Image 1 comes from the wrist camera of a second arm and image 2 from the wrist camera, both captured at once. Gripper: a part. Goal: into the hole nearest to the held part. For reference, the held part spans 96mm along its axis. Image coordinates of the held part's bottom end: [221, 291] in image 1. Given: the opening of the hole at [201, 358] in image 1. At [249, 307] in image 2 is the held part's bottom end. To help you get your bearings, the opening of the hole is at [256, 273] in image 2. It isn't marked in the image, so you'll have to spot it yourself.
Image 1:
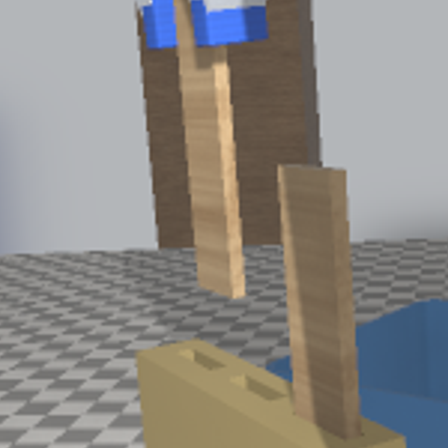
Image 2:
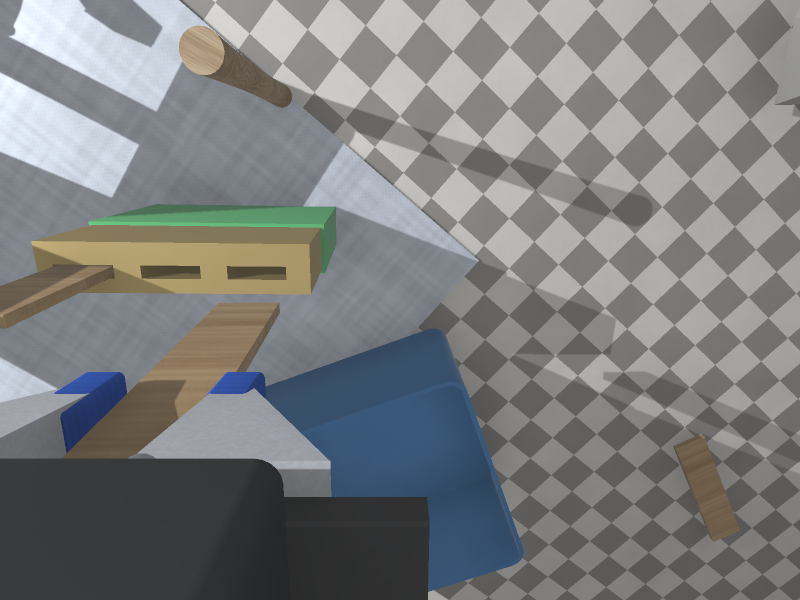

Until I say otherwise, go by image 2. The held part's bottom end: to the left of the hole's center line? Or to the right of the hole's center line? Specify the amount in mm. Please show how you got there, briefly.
Tip at [249, 307], hole at [256, 273]
Gap along the axis ≈ 17.9 mm
Pushed straight in, it lands at [260, 293]
Its miss has a component of 2.2 px to the right
Scale that way ≈ 2.54 px/mm
Offset = 2.2 / 2.54 = 0.9 mm
Final answer: 0.9 mm right

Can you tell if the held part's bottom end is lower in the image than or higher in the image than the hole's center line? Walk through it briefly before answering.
Tip at [249, 307], hole at [256, 273]
Gap along the axis ≈ 17.9 mm
Pushed straight in, it lands at [260, 293]
Its miss has a component of 20.8 px toward the bottom of the picture
Scale that way ≈ 2.44 px/mm
Offset = 20.8 / 2.44 = 8.5 mm
Final answer: lower

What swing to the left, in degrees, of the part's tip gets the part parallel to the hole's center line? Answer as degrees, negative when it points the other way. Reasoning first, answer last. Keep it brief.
Tip at [249, 307]
50 mm back along its center line: [204, 365]
If it were straight, that would be at [204, 365]
The difference has a component of 0.0 px to the right
At about 3.79 px/mm, that's 0.0 / 3.79 = 0.0 mm
Its rear end leans asin(0.0 / 50) = 0° that way
Final answer: 0
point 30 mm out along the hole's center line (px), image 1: [192, 254]
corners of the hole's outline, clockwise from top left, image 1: [176, 352], [192, 348], [228, 366], [210, 370]
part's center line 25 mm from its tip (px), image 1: [214, 204]
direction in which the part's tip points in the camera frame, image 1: [0.07, 0.98, 0.18]
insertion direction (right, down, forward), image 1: [0.07, 0.98, 0.18]
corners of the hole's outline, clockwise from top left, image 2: [226, 266], [285, 266], [286, 279], [227, 279]
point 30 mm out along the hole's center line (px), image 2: [236, 294]
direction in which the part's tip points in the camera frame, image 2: [-0.03, -0.30, 0.95]
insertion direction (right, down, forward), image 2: [-0.03, -0.30, 0.95]
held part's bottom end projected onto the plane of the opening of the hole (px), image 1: [226, 352]
